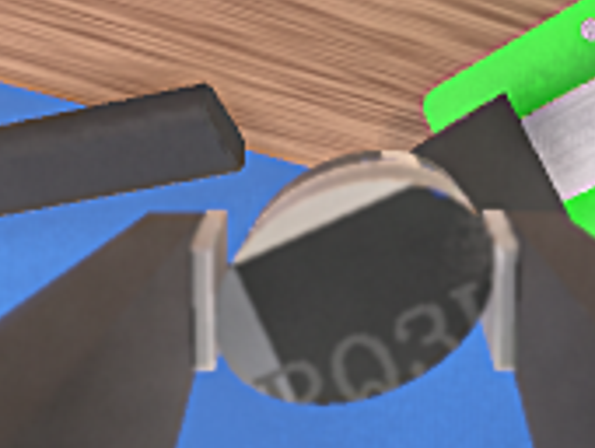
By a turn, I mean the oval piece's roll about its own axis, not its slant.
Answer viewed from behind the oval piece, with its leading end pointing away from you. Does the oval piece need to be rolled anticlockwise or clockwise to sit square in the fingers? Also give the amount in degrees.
24° clockwise
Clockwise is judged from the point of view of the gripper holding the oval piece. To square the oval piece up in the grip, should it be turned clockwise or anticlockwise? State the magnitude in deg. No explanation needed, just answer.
24° clockwise
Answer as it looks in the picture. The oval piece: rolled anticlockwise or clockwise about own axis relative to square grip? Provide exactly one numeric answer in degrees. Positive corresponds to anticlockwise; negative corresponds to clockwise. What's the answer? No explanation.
+24
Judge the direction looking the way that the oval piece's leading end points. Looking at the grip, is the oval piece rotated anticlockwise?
Yes
